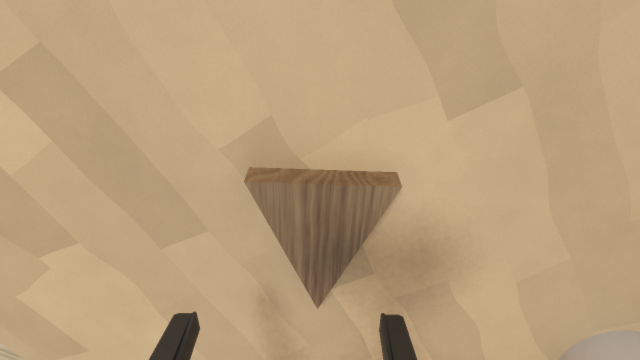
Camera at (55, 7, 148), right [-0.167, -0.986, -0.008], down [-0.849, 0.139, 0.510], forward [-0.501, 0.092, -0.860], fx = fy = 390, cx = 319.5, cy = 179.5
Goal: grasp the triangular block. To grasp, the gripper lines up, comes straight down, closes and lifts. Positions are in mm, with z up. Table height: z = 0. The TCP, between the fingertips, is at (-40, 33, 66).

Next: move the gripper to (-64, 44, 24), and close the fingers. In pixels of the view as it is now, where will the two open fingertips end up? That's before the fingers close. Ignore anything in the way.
(220, 280) and (348, 281)

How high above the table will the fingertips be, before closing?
24 mm

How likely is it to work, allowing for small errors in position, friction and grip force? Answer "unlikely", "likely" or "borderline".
unlikely
